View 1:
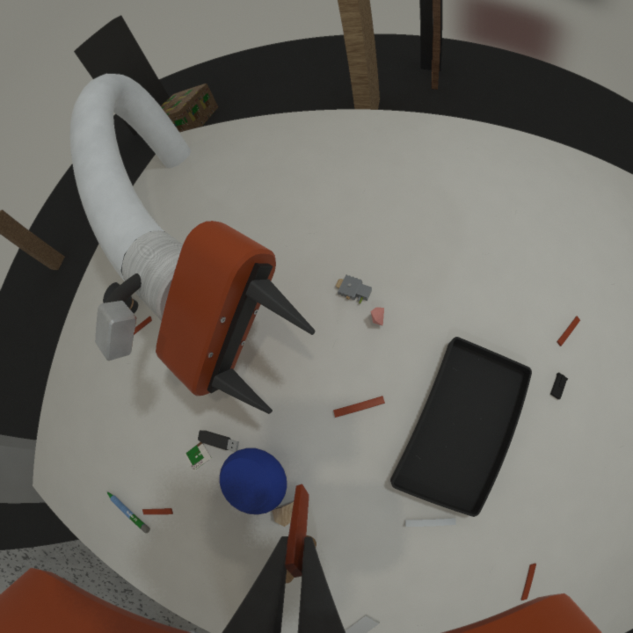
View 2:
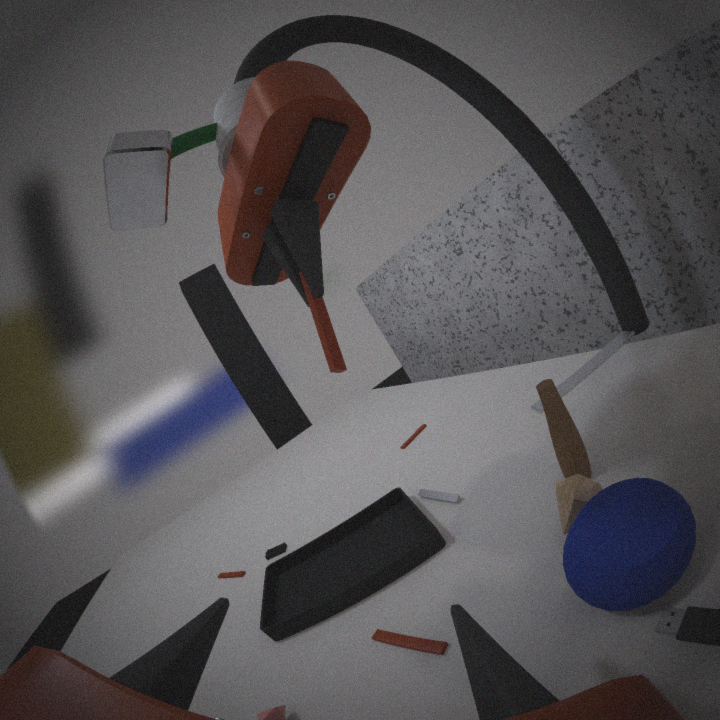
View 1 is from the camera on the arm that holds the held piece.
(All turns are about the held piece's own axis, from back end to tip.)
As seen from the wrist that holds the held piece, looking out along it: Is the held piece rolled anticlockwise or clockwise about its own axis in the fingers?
Anticlockwise
